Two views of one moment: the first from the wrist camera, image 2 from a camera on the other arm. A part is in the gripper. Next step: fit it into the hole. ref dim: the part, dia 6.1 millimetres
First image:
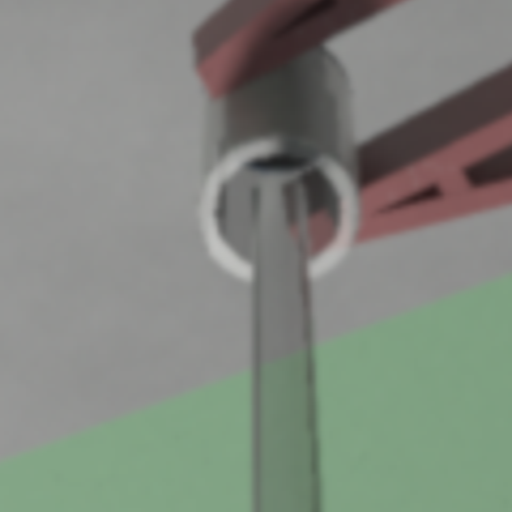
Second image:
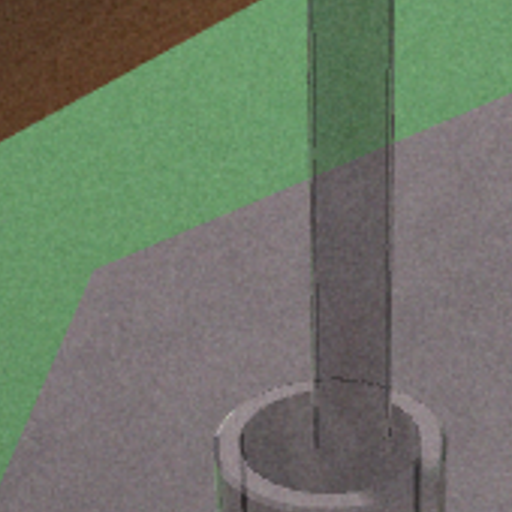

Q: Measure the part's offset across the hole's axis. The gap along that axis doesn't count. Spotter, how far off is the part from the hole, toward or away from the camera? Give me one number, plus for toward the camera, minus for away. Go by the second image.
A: +1 mm

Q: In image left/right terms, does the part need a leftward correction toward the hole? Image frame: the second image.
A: Yes
